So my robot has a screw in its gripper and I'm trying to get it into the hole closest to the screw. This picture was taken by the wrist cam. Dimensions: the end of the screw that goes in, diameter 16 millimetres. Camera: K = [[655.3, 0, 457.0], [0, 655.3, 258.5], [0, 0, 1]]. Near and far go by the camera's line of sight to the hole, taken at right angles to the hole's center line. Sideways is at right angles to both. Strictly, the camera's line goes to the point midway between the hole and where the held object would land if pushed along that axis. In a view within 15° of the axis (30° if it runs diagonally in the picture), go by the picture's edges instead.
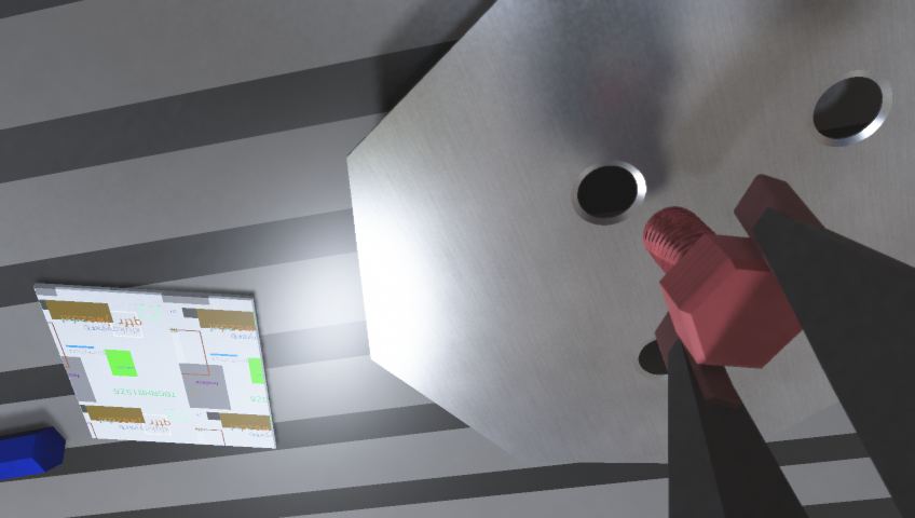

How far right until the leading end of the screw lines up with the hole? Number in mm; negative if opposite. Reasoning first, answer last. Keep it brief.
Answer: Tip at [670, 232], hole at [607, 193]
Gap along the axis ≈ 15.7 mm
Pushed straight in, it lands at [657, 203]
Its miss has a component of 42.2 px right
Scale that way ≈ 3.55 px/mm
Offset = 42.2 / 3.55 = 11.9 mm
So: -11.9

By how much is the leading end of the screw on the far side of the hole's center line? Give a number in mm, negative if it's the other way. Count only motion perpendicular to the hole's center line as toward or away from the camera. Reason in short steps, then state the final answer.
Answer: Tip at [670, 232], hole at [607, 193]
Gap along the axis ≈ 15.7 mm
Pushed straight in, it lands at [657, 203]
Its miss has a component of 27.4 px away from the camera
Scale that way ≈ 2.9 px/mm
Offset = 27.4 / 2.9 = 9.4 mm
So: 9.4

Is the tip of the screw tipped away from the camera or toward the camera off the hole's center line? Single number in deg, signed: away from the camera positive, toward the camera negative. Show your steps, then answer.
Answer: If it were straight, the screw would be seen about 36° from end-on
It's seen about 29° from end-on
Its back end leans 36 - 29 = 7° toward the camera, so its tip points away from the camera
So: 7

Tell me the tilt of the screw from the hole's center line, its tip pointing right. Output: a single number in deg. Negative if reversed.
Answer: -8
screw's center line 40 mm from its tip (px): [731, 299]
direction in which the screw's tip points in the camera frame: [-0.04, -0.40, 0.91]
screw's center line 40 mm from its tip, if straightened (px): [713, 327]
